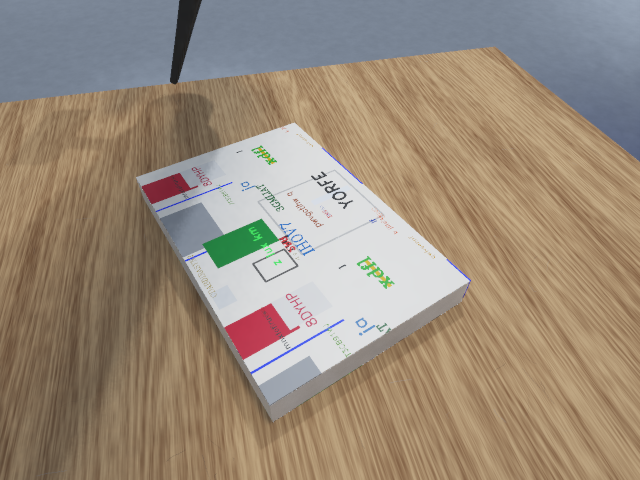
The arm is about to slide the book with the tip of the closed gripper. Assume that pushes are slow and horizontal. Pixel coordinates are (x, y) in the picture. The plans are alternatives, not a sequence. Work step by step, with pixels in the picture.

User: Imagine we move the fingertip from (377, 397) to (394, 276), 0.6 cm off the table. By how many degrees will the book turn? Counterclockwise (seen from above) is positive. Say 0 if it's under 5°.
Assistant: Center of mass: (286, 234)
Looking along the push, its line passes 8.2 cm right of the center of mass.
Pushing on the right turns it counterclockwise.
Answer: 21

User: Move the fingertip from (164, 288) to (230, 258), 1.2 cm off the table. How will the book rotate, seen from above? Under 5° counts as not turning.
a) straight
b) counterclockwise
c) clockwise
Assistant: Center of mass: (286, 234)
Looking along the push, its line passes 0.2 cm left of the center of mass.
That leaves almost no lever to turn it.
Answer: a

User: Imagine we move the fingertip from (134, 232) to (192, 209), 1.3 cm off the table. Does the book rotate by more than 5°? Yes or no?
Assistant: Center of mass: (286, 234)
Looking along the push, its line passes 6.2 cm left of the center of mass.
Pushing on the left turns it clockwise.
Answer: Yes

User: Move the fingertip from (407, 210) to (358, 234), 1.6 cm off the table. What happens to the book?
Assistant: Center of mass: (286, 234)
Looking along the push, its line passes 3.1 cm left of the center of mass.
Pushing on the left turns it clockwise.
Answer: It slides, and turns clockwise by about 10° (seen from above).

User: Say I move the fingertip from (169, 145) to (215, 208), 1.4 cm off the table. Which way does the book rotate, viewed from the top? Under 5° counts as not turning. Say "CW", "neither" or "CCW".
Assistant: Center of mass: (286, 234)
Looking along the push, its line passes 3.2 cm right of the center of mass.
Pushing on the right turns it counterclockwise.
Answer: CCW

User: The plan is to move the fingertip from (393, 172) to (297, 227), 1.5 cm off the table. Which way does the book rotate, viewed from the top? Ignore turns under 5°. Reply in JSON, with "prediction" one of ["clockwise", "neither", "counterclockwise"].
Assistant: Center of mass: (286, 234)
Looking along the push, its line passes 0.1 cm left of the center of mass.
That leaves almost no lever to turn it.
Answer: {"prediction": "neither"}
